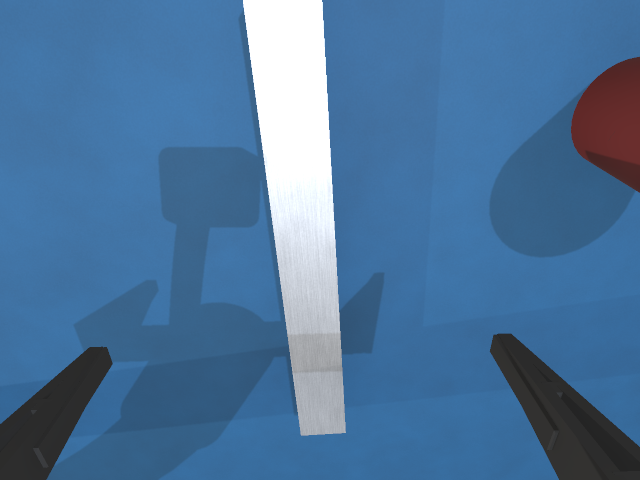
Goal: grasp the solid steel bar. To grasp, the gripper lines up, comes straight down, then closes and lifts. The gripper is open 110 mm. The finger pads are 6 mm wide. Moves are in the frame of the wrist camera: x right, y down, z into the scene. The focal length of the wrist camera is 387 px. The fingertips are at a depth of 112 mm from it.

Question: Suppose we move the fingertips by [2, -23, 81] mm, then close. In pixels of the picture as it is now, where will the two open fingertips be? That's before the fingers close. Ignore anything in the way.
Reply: [202, 260] and [423, 253]

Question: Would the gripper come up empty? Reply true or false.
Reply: false

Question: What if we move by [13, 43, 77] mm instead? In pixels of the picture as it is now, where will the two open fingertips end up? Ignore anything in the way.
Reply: [223, 396] and [448, 388]

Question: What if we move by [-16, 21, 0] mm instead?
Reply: [55, 426] and [436, 413]
